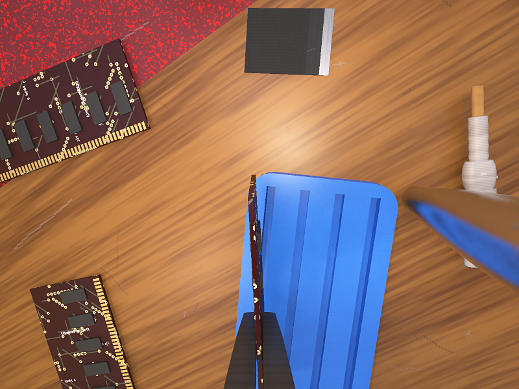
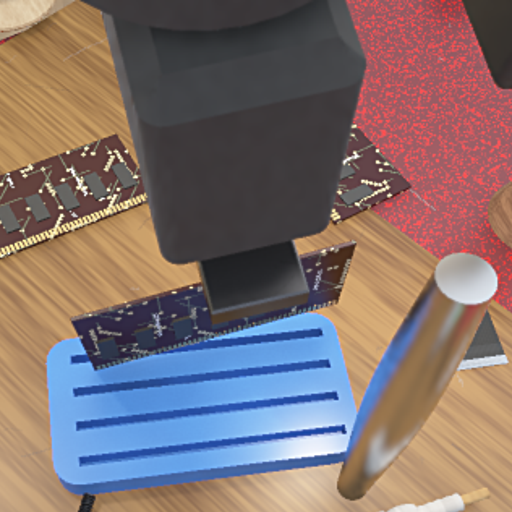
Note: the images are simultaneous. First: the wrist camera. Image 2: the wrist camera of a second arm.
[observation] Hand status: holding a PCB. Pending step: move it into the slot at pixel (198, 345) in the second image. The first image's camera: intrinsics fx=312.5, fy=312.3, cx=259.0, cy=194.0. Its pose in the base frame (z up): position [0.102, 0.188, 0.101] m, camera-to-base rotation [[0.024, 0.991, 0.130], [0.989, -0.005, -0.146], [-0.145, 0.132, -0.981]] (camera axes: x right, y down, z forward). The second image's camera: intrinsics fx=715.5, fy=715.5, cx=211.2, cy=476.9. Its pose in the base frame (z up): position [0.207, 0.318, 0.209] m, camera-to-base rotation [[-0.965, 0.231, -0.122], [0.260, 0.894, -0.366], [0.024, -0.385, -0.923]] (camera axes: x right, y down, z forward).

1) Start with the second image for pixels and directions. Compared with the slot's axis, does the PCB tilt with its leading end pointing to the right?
yes
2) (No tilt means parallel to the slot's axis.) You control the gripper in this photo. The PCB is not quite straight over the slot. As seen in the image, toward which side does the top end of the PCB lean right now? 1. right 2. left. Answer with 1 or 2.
2
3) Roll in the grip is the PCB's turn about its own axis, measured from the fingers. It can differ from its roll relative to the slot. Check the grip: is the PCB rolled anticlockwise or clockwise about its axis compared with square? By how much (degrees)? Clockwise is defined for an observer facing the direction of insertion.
anticlockwise, 3 deg
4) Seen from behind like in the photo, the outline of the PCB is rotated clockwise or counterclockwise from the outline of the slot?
counterclockwise
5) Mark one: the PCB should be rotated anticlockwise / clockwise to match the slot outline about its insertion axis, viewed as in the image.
clockwise
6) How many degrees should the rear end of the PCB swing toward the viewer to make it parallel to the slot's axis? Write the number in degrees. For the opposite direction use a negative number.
-9
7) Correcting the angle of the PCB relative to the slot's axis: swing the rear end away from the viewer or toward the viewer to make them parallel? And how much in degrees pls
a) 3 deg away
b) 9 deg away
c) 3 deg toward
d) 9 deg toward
b
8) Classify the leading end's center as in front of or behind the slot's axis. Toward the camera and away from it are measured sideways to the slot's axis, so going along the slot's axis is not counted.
behind
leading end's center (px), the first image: [259, 285]
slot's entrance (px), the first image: [260, 295]
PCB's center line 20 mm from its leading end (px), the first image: [259, 312]
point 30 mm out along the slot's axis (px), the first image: [248, 333]
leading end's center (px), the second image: [216, 335]
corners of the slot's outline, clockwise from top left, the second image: [71, 355], [320, 328], [322, 336], [72, 364]
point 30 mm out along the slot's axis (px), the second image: [198, 298]
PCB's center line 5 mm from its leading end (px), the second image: [216, 330]
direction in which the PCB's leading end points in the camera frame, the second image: [0.02, 0.23, 0.97]
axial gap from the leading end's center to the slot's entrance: 5.4 mm
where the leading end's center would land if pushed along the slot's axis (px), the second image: [216, 343]
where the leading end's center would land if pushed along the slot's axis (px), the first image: [261, 280]
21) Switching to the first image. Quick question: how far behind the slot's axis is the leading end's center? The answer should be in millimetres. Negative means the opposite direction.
-7.0
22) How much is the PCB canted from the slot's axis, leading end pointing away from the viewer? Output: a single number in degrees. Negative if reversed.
-2
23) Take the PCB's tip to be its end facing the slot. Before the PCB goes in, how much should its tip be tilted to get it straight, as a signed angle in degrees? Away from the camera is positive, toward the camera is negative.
+2°
